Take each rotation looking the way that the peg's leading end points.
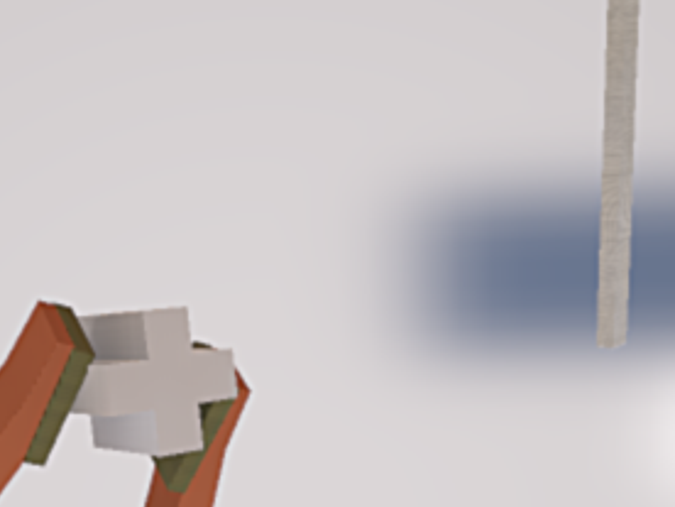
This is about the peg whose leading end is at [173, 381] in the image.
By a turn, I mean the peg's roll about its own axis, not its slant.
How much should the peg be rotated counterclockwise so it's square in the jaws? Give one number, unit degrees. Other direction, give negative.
19

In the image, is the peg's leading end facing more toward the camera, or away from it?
Toward
